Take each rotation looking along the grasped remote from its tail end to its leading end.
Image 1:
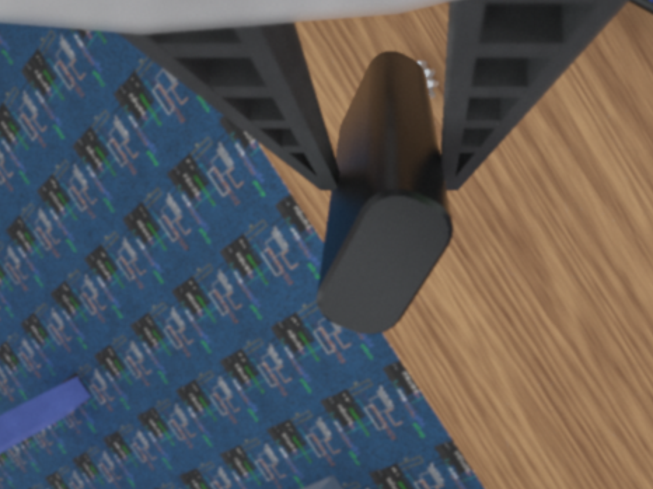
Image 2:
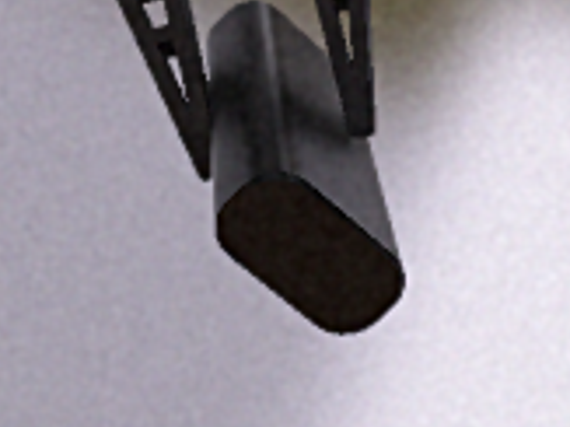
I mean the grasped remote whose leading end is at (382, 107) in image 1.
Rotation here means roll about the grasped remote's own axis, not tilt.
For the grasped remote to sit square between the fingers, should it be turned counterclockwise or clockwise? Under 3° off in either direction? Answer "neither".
Counterclockwise
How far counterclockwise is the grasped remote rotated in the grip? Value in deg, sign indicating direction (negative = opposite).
-28
